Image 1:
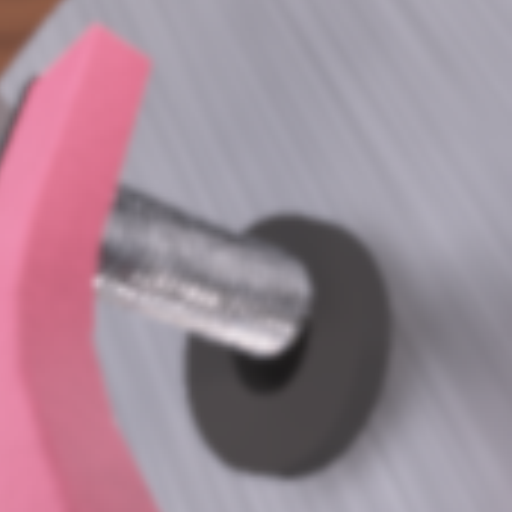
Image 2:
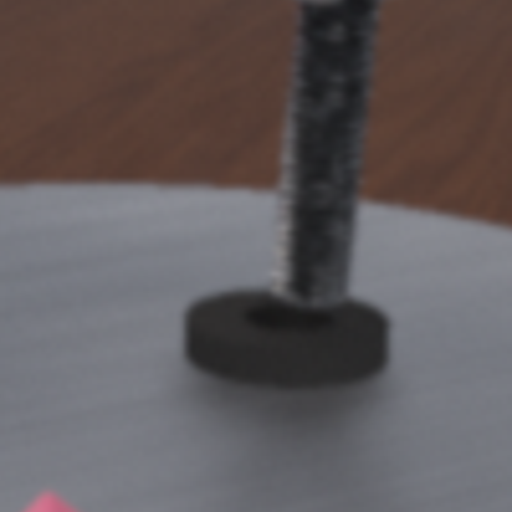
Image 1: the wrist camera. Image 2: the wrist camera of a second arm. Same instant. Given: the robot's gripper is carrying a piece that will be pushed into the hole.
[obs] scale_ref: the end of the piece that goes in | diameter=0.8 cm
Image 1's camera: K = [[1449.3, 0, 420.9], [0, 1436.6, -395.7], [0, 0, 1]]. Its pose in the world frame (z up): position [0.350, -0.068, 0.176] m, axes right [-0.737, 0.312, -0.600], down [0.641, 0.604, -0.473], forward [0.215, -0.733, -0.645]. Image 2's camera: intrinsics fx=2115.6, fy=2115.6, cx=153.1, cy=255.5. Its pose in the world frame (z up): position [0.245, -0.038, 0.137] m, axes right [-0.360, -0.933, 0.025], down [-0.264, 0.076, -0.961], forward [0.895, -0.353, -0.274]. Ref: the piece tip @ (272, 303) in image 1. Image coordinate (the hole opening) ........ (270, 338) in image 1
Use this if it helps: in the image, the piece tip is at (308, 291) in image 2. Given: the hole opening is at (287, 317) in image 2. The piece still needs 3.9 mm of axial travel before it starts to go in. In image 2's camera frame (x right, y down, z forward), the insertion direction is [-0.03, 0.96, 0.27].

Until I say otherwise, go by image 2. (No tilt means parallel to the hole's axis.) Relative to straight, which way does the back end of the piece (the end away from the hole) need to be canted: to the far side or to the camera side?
Far side
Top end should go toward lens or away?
away
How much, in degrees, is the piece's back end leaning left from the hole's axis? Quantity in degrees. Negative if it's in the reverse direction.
-3
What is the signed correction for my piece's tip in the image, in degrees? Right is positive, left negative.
3°
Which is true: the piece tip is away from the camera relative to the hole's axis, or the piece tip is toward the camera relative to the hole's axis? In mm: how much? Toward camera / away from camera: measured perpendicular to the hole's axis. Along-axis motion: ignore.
Toward, 3.5 mm
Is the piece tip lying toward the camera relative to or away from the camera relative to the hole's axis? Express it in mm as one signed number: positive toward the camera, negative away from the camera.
3.5
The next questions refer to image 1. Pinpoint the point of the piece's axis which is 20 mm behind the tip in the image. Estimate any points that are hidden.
(118, 244)
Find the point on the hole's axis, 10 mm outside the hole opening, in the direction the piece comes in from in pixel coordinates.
(187, 320)
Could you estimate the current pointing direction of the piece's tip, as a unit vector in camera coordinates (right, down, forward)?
[0.50, 0.55, 0.67]
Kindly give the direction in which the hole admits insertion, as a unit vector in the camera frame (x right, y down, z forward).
[0.60, 0.47, 0.65]
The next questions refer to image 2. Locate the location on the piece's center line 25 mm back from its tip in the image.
(334, 44)
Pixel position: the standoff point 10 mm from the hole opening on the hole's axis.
(291, 220)
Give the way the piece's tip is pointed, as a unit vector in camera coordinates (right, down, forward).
[-0.07, 0.92, 0.38]
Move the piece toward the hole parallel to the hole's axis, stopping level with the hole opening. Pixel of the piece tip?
(306, 329)
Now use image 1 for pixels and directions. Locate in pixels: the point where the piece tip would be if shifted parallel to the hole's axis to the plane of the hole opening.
(303, 310)
